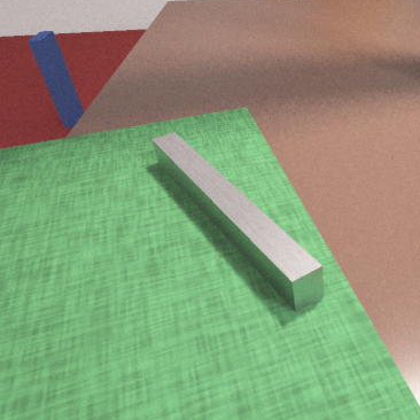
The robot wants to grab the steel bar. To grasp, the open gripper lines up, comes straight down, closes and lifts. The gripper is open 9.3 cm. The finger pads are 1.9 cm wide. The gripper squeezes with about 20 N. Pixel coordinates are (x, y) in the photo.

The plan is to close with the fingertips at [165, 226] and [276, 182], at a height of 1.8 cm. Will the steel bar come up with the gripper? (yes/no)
yes
